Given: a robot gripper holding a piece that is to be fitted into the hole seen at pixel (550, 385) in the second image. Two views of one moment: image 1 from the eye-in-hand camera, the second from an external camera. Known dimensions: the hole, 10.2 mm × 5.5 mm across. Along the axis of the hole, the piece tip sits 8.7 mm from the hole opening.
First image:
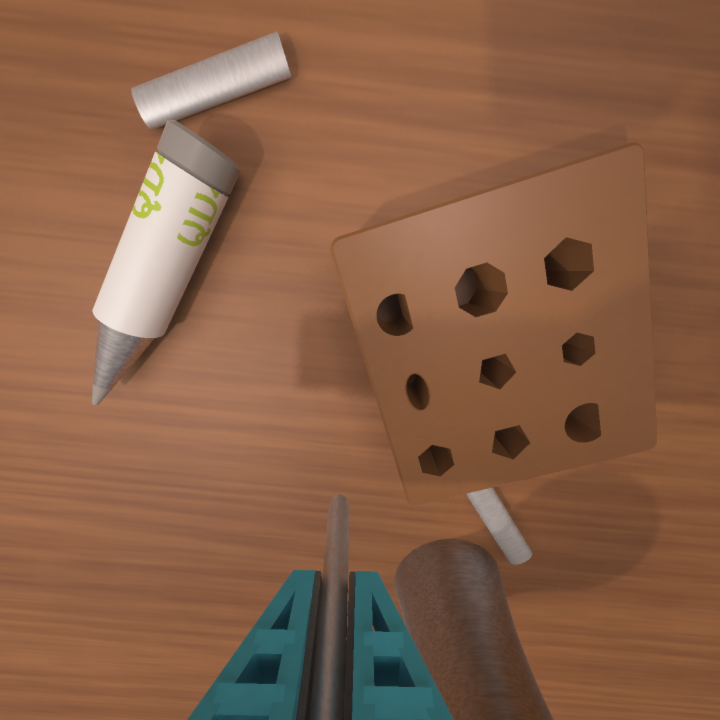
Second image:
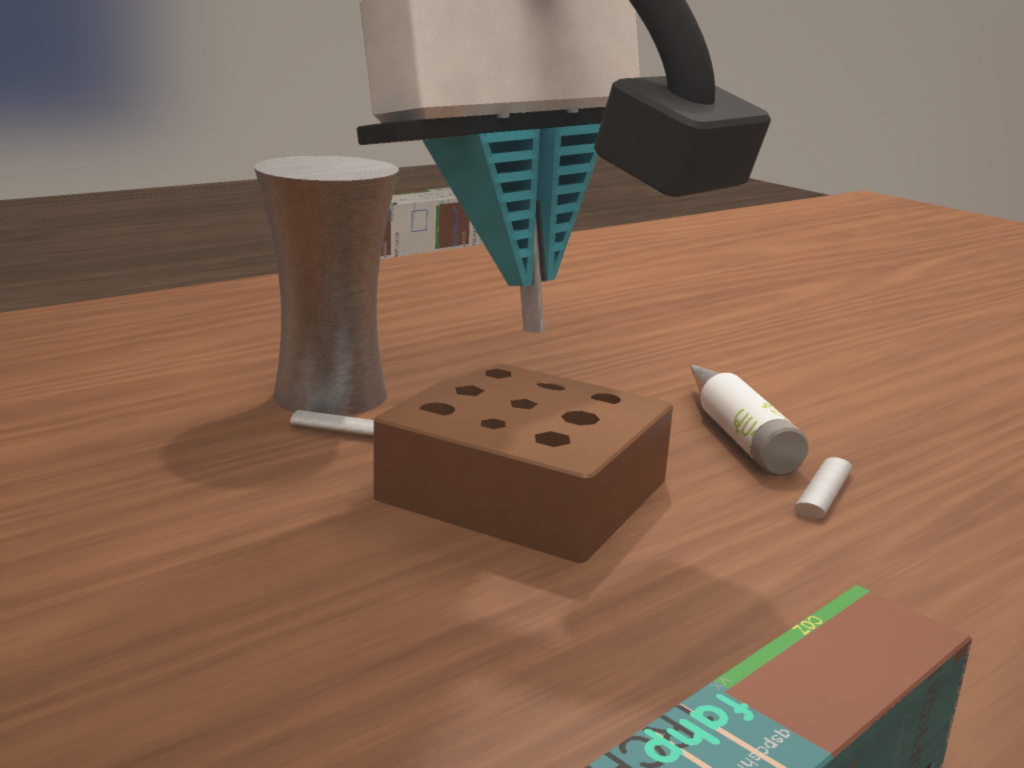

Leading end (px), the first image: [339, 508]
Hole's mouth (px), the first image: [418, 392]
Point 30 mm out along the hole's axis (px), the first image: [449, 462]
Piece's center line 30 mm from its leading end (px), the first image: [330, 662]
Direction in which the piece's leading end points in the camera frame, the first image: [-0.01, -0.43, 0.90]
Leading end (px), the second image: [533, 330]
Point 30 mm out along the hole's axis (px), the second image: [556, 301]
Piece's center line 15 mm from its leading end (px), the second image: [530, 290]
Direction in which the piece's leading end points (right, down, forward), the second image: [0.08, 0.96, 0.26]
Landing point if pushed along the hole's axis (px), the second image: [532, 352]
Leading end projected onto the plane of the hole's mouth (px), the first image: [341, 485]

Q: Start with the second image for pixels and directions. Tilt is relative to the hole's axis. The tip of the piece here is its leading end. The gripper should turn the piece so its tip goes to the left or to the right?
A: So the tip goes to the left.

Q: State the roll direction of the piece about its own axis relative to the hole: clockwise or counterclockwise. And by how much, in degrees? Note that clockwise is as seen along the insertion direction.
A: Clockwise, 17°

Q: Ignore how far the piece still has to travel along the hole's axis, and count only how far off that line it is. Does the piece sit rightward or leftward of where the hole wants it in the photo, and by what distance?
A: Leftward, 7 mm

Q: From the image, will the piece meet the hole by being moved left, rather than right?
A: No

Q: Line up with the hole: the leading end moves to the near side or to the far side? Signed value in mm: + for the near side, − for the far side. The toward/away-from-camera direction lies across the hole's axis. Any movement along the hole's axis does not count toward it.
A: 34

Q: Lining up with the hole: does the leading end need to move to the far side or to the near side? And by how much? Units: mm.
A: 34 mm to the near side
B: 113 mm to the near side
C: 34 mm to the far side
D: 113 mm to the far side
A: A

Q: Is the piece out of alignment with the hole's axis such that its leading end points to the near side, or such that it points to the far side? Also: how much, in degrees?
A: Near side, 6°
